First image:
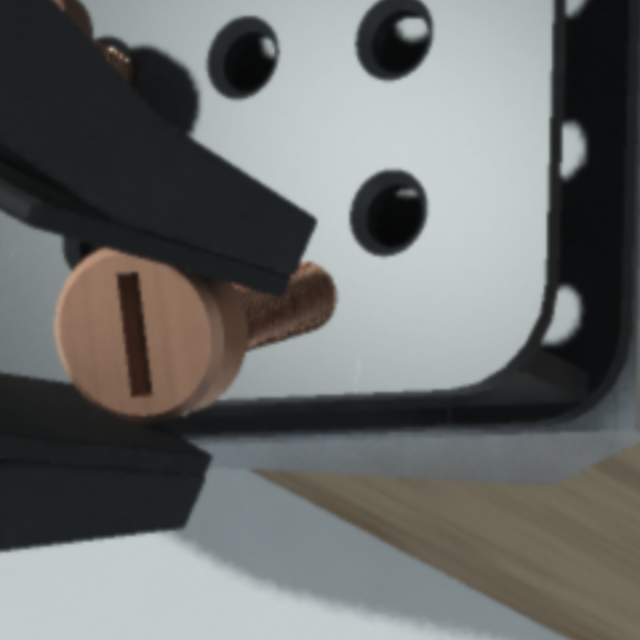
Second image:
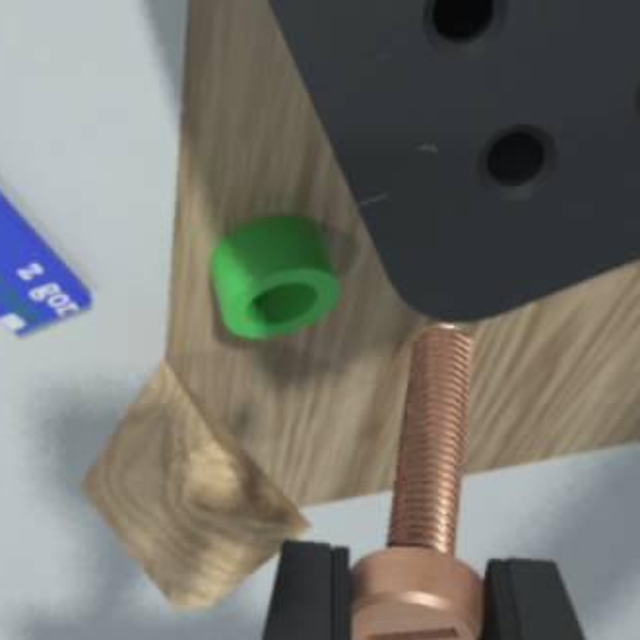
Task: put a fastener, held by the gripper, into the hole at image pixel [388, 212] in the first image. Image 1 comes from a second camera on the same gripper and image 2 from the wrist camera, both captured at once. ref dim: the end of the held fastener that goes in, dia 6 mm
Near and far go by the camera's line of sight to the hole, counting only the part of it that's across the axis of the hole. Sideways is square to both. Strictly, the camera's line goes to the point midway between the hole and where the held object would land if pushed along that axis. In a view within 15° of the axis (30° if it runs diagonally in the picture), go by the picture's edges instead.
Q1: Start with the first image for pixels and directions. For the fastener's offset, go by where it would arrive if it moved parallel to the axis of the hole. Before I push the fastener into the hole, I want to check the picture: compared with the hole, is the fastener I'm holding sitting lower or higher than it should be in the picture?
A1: lower

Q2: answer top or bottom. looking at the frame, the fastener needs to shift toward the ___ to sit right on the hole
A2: top

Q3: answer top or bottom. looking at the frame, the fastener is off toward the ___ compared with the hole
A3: bottom

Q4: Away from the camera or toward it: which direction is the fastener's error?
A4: Toward the camera.

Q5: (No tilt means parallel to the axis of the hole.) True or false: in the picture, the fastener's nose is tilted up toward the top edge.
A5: True

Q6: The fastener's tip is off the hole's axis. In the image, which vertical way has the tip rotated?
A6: Up

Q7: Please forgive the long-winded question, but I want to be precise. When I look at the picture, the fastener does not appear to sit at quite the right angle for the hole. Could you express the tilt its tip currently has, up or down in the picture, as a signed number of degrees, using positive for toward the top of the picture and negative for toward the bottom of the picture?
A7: +10°

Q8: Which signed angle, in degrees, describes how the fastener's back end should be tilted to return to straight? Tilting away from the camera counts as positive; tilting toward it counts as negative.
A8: +19°
